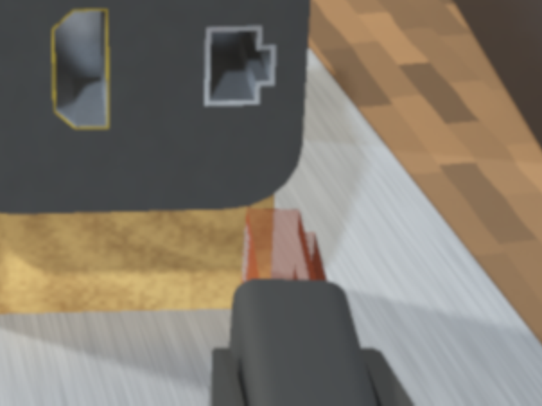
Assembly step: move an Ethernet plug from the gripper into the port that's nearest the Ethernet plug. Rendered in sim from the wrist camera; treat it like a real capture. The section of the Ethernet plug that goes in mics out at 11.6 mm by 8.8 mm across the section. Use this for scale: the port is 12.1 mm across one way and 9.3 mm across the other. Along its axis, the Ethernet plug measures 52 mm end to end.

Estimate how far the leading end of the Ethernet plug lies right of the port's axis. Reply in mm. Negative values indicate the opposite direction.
-2.3

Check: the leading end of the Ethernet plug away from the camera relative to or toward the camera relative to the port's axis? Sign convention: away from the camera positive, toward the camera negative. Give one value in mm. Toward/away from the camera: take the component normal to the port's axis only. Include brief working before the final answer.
Tip at (269, 245), port at (232, 66)
Gap along the axis ≈ 35.1 mm
Pushed straight in, it lands at (228, 103)
Its miss has a component of 34.5 px away from the camera
Scale that way ≈ 5.7 px/mm
Offset = 34.5 / 5.7 = 6.1 mm
Answer: 6.1

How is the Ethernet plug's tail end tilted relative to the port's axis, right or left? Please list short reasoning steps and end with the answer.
Tip at (269, 245)
20 mm back along its center line: (292, 357)
If it were straight, that would be at (302, 356)
The difference has a component of 9.6 px left
At about 8.87 px/mm, that's 9.6 / 8.87 = 1.1 mm
Its tail end leans asin(1.1 / 20) = 3° that way, so its tip points right
Answer: left
